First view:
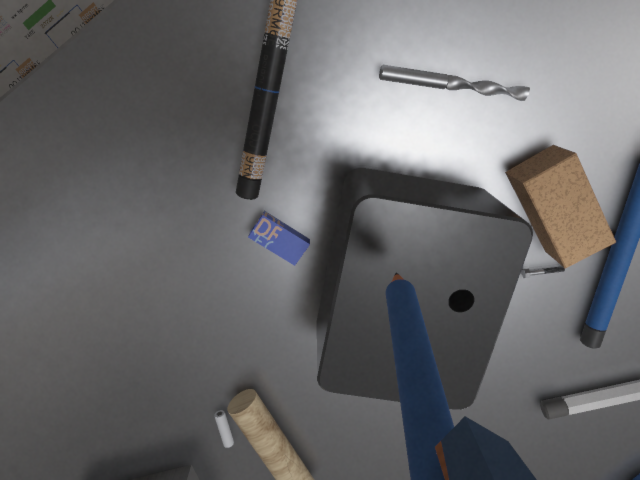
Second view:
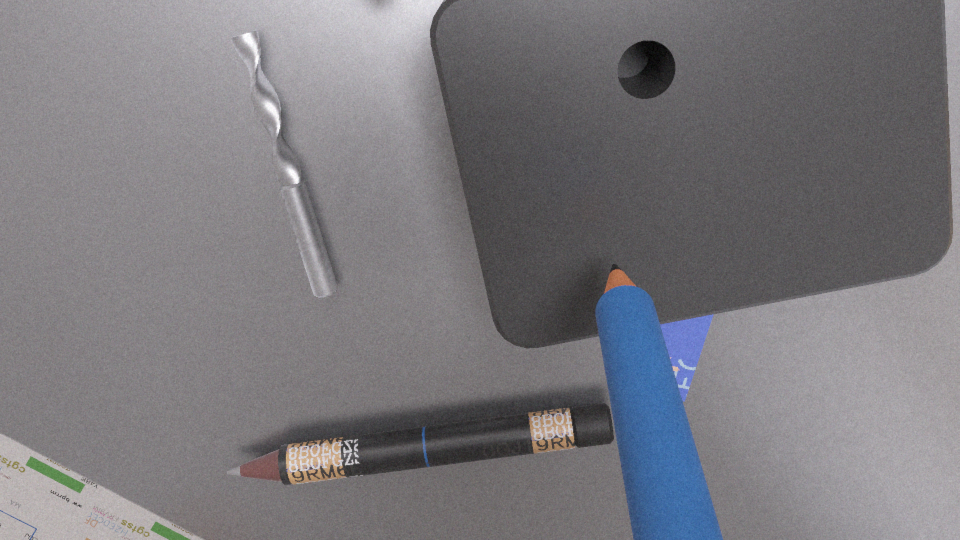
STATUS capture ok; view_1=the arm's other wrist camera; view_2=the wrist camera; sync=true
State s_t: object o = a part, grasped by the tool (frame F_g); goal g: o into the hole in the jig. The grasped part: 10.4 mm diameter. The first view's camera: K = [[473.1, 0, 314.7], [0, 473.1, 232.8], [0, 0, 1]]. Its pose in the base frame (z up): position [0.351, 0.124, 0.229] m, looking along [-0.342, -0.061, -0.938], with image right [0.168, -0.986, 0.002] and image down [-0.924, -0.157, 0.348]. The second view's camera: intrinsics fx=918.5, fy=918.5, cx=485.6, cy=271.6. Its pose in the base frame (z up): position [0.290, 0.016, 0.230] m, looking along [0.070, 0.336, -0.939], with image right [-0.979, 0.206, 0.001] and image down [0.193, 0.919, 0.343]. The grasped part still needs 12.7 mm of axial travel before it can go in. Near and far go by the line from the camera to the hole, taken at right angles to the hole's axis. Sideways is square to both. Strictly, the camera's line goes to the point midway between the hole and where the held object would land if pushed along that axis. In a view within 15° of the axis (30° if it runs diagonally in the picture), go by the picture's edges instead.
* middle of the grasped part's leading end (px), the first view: (396,273)
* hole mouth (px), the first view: (461,301)
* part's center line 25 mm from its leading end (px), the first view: (402,300)
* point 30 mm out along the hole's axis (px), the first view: (485,340)
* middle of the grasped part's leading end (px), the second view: (614,266)
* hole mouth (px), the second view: (646,69)
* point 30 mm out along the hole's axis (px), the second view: (676,95)
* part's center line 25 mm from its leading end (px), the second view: (629,330)
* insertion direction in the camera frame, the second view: [0.00, -0.34, 0.94]
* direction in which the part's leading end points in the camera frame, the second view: [0.03, -0.44, 0.90]
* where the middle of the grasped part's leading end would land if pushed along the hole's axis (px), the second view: (606,245)
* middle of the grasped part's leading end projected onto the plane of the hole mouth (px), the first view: (391,260)

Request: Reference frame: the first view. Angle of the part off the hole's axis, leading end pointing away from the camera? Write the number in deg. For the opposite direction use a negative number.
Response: 6

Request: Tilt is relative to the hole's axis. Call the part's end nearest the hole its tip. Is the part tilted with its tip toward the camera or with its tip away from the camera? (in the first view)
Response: It's tilted 6° with its tip away from the camera.

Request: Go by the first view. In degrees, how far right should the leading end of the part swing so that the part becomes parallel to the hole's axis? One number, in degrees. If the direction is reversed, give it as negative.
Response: -3

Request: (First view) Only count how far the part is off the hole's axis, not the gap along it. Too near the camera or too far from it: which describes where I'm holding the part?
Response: Too near the camera.

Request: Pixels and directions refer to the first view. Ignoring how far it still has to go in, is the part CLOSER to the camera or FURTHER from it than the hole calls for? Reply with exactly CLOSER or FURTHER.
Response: CLOSER

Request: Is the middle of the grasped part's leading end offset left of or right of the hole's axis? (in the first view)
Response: left

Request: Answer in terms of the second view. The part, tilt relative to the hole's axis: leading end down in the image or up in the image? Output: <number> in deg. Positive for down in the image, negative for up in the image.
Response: -6

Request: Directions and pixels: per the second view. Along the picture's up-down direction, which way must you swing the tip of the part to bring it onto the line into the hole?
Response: Downward
